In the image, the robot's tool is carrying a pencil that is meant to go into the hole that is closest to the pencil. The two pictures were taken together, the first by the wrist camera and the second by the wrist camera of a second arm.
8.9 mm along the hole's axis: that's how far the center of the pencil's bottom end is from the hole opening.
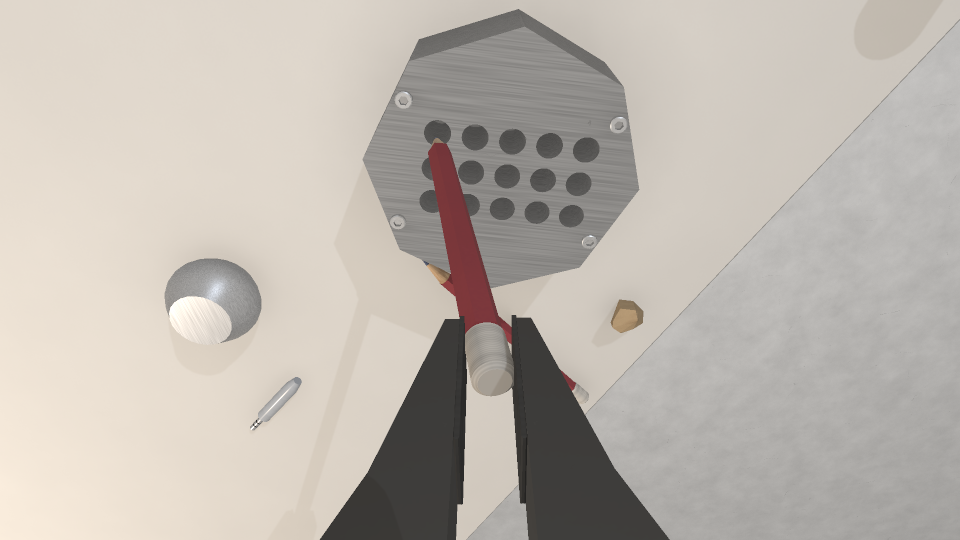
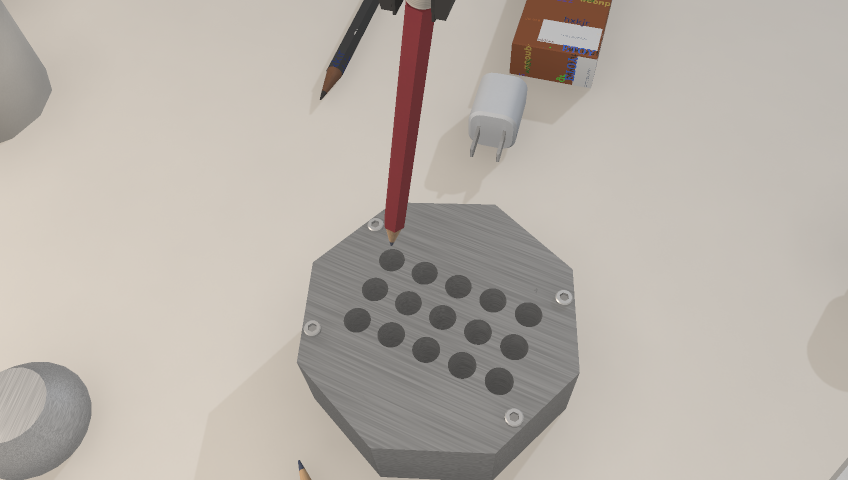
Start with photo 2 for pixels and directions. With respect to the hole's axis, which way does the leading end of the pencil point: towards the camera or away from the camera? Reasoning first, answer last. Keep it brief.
If it were straight, the pencil would be seen about 32° from end-on
It's seen about 30° from end-on
Its back end leans 32 - 30 = 2° towards the camera, so its leading end points away from the camera
Answer: away
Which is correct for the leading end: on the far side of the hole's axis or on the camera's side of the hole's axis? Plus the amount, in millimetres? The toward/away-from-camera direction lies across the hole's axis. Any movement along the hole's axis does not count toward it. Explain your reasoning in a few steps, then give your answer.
Photo 2: leading end at (391, 245), hole at (391, 260)
Photo 1: leading end at (436, 137), hole at (437, 133)
Let g be the gap along the axis, d the offset away from photo 2's camera, and s the offset to the right in photo 2
s ≈ 0.7 mm
In photo 2 it looks 5.6 mm out along the axis: 0.51 g + 0.86 d = 5.6
In photo 1 it looks 1.7 mm out along the axis: 0.34 g - 0.72 d - 0.6 s = 1.7
Solving: g = 8.9 mm, d = 1.2 mm
Answer: far side, 1.2 mm
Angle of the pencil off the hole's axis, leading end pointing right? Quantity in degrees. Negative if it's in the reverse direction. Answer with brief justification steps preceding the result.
Leading end at (391, 245)
50 mm back along its center line: (400, 167)
If it were straight, that would be at (379, 163)
The difference has a component of 20.7 px right
At about 3.11 px/mm, that's 20.7 / 3.11 = 6.7 mm
Its back end leans asin(6.7 / 50) = 8° that way, so its leading end points left
Answer: -8
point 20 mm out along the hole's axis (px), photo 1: (434, 152)
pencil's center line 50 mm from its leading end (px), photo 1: (449, 193)
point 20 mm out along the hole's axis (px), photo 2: (387, 232)
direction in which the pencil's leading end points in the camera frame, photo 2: [-0.10, 0.52, 0.85]
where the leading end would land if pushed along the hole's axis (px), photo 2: (393, 257)
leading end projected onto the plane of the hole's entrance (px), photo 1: (437, 129)
